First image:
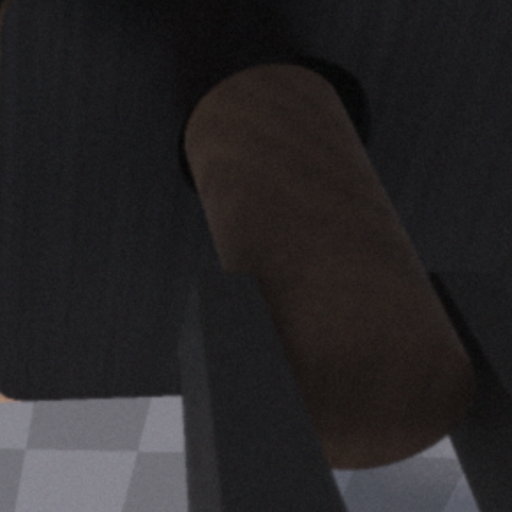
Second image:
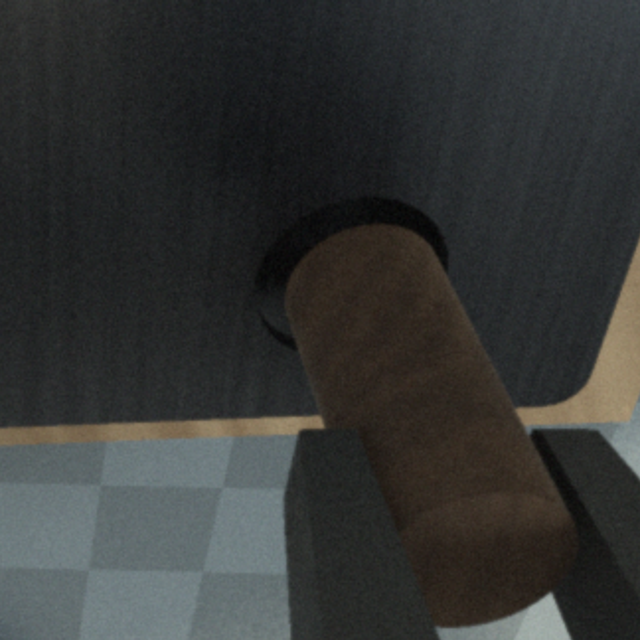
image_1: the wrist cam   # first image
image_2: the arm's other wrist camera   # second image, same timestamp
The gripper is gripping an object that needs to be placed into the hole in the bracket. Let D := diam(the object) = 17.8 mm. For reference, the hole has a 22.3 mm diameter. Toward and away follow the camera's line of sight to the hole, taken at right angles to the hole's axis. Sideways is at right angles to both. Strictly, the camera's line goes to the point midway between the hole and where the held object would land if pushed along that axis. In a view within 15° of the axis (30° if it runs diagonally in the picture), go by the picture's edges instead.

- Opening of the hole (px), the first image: [273, 138]
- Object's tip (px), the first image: [262, 130]
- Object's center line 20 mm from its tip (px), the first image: [306, 238]
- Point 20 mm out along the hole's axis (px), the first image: [318, 245]
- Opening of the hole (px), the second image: [350, 281]
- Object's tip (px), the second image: [361, 290]
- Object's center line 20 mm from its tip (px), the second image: [406, 397]
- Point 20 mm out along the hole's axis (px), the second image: [393, 387]
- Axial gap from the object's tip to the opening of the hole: 0.2 mm
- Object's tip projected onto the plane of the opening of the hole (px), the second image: [361, 289]
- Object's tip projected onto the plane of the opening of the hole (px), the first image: [262, 129]
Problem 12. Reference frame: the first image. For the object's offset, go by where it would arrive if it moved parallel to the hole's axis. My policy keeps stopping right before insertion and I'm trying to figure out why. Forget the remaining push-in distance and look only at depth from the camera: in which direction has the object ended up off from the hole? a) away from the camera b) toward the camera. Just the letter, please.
b
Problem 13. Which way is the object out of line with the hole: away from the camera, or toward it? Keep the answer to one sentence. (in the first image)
It is out of line toward the camera.
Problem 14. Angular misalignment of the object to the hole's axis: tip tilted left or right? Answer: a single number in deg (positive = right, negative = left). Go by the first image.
0
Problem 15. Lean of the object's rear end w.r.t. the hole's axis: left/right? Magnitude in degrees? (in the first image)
0°
